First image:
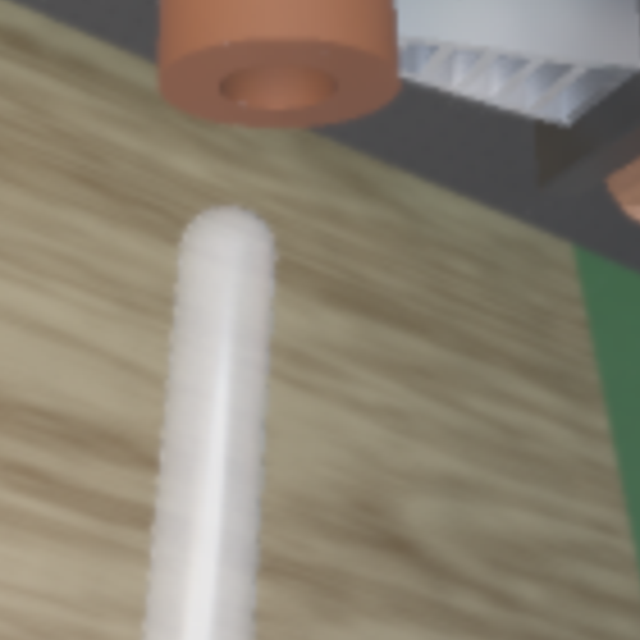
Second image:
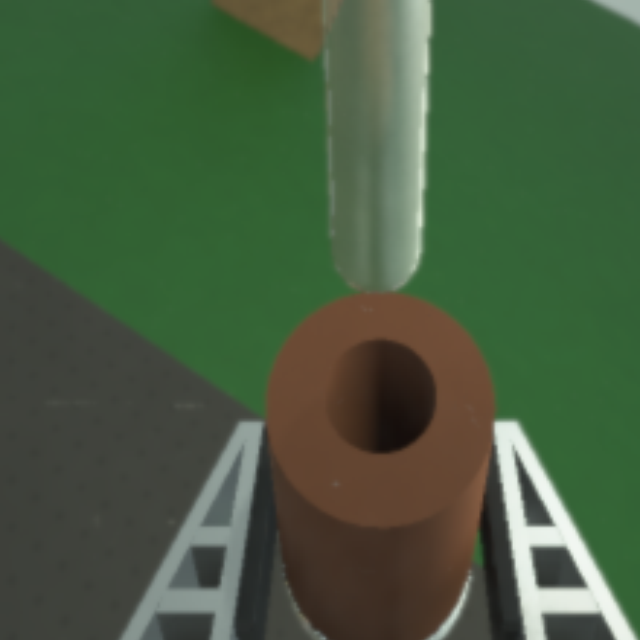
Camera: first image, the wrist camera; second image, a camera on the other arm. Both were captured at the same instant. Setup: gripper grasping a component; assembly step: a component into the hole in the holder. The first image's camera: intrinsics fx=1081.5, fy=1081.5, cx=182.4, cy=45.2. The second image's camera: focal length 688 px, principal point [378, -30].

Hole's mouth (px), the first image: [278, 87]
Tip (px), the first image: [231, 208]
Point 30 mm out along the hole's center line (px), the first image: [283, 433]
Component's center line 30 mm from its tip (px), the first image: [202, 588]
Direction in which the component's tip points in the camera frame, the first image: [0.09, -0.91, 0.40]
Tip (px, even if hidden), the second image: [375, 277]
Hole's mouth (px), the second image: [380, 392]
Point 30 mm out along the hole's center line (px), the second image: [385, 162]
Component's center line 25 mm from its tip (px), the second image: [376, 49]
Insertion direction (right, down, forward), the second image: [-0.01, 0.88, 0.48]
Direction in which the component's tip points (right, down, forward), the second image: [0.00, 0.91, 0.41]
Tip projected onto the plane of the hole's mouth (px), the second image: [374, 350]
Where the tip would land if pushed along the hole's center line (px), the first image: [231, 87]
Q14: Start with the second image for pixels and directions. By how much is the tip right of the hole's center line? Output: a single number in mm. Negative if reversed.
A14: -0.7
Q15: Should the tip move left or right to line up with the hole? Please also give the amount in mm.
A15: Right, 0.7 mm
